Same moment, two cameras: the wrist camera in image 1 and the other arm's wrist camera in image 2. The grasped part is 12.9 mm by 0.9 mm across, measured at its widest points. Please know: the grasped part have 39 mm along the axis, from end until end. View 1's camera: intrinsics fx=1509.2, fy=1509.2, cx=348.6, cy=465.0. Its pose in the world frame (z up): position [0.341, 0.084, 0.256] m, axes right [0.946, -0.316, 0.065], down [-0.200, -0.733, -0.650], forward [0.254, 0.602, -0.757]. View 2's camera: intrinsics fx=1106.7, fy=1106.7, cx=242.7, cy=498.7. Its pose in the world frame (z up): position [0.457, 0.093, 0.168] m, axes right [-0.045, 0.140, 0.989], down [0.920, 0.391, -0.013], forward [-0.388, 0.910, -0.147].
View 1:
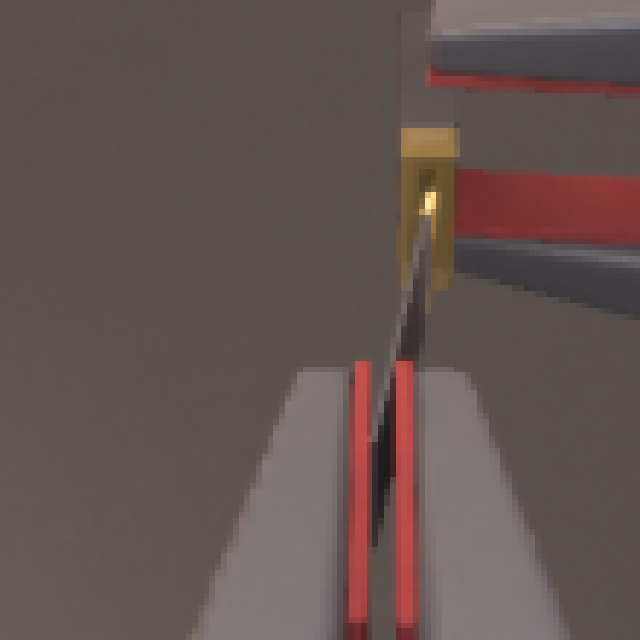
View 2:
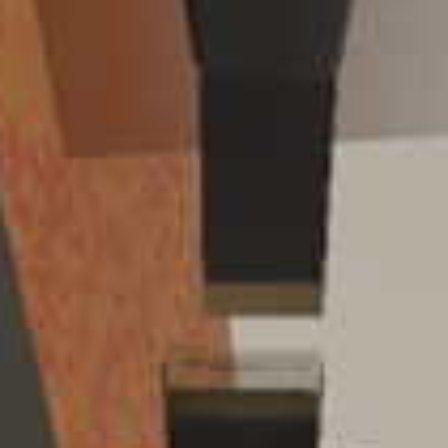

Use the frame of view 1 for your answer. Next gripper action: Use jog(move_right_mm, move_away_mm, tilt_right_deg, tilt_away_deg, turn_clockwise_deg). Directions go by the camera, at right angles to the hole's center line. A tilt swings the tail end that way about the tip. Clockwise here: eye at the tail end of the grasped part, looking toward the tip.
jog(-0.2, 2.1, 8, 1, 0)

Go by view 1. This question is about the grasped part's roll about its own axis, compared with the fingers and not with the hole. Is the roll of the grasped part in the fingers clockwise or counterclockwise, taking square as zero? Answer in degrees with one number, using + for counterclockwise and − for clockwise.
0
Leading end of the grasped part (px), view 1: (430, 244)
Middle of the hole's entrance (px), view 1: (427, 225)
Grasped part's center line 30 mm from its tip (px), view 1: (387, 431)
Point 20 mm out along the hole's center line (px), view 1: (431, 339)
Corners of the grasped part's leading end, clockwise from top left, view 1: (427, 190), (436, 191), (432, 295), (424, 294)
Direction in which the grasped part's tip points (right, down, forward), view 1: [0.17, -0.66, 0.73]
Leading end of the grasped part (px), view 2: (263, 315)
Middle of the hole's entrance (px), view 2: (243, 363)
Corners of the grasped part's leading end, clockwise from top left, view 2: (203, 313), (323, 314), (323, 318), (202, 317)
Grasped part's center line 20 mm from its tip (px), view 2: (266, 130)
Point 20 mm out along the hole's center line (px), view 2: (242, 206)
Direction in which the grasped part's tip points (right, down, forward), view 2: [-0.01, 0.78, 0.63]
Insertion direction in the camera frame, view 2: [0.00, 0.68, 0.73]
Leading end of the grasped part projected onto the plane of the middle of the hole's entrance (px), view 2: (262, 364)
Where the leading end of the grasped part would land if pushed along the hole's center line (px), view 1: (429, 209)
